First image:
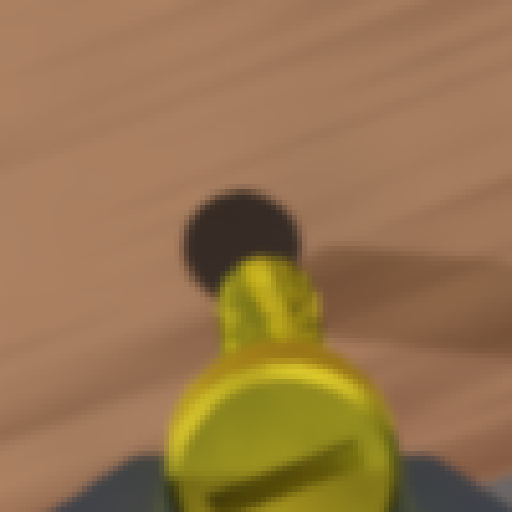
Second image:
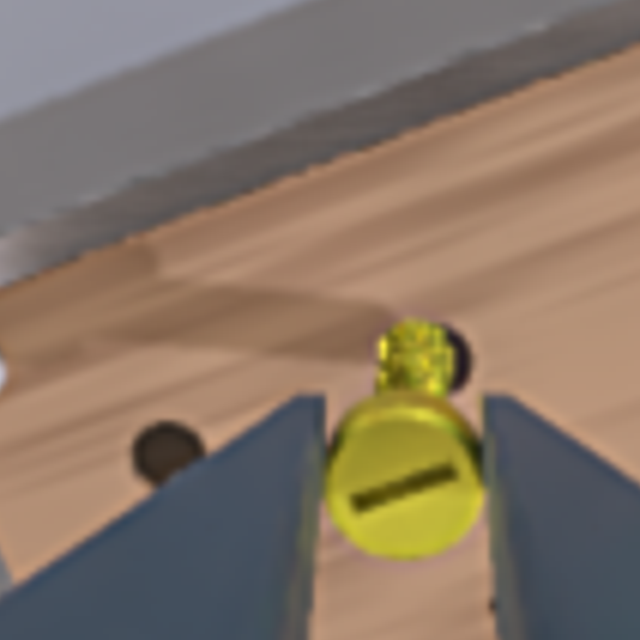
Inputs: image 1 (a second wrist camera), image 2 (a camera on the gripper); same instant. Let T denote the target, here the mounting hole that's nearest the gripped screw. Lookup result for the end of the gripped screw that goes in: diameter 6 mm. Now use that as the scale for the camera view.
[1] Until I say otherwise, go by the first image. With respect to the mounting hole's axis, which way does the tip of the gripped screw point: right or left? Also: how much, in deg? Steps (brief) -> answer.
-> Tip at (267, 303)
30 mm back along its center line: (284, 474)
If it were straight, that would be at (264, 473)
The difference has a component of 20.3 px right
At about 20.74 px/mm, that's 20.3 / 20.74 = 1.0 mm
Its back end leans asin(1.0 / 30) = 2° that way, so its tip points left
So: 2° left
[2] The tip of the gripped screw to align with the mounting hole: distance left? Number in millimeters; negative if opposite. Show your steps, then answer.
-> Tip at (267, 303), mounting hole at (241, 248)
Gap along the axis ≈ 4.0 mm
Pushed straight in, it lands at (268, 285)
Its miss has a component of 26.2 px right
Scale that way ≈ 16.7 px/mm
Offset = 26.2 / 16.7 = 1.6 mm
So: 1.6
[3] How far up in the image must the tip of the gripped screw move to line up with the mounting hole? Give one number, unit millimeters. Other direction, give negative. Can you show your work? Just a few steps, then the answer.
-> Tip at (267, 303), mounting hole at (241, 248)
Gap along the axis ≈ 4.0 mm
Pushed straight in, it lands at (268, 285)
Its miss has a component of 37.1 px down in the image
Scale that way ≈ 16.19 px/mm
Offset = 37.1 / 16.19 = 2.3 mm
So: 2.3
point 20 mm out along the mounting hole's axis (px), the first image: (236, 344)
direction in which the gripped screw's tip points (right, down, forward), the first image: [-0.03, -0.34, 0.94]
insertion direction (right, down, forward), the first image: [0.00, -0.34, 0.94]
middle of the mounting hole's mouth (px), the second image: (432, 363)
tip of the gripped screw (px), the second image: (414, 351)
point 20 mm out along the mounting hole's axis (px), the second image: (436, 444)
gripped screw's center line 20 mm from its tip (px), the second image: (407, 433)
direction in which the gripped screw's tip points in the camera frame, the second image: [0.03, -0.34, 0.94]
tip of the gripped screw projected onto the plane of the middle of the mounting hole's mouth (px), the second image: (414, 337)
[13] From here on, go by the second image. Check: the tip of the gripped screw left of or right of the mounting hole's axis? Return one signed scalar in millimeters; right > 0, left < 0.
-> -1.5
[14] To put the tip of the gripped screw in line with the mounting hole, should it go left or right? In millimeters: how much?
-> 1.5 mm right
